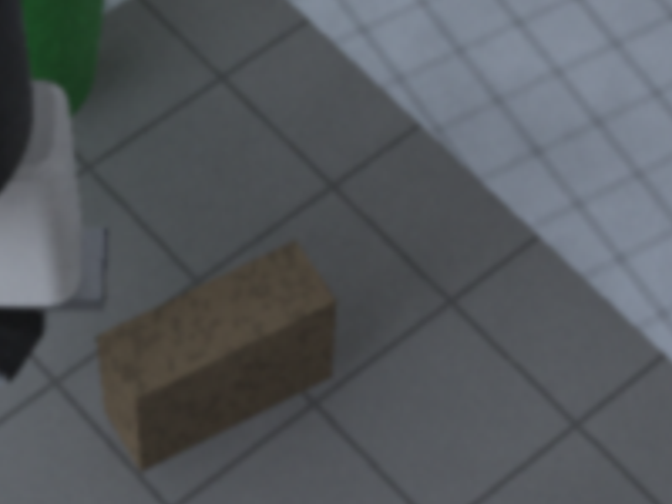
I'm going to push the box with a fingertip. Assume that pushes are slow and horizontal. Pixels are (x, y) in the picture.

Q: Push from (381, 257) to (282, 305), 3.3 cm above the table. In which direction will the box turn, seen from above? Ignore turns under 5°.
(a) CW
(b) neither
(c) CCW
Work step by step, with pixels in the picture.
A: In the picture, it goes mostly left.
The center of mass is at (217, 357). Projected to the push's height, it's at (217, 337).
The push's line passes through the center of mass.
Pushing left, through the center of mass, slides it with almost no turn.
Answer: b
